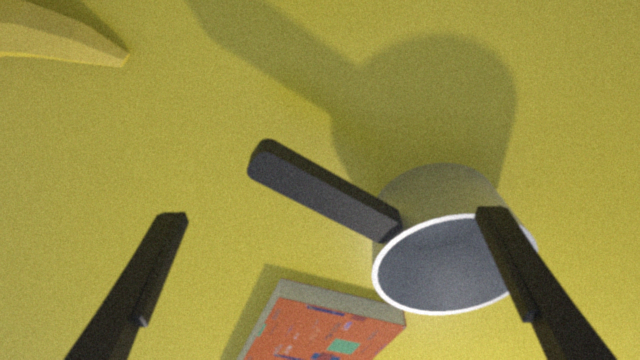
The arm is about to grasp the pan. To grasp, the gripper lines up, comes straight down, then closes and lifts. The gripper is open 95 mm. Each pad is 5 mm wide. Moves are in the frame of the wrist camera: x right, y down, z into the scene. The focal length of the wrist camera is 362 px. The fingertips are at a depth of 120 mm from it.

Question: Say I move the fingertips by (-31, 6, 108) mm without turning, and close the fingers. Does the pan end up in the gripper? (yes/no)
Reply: no
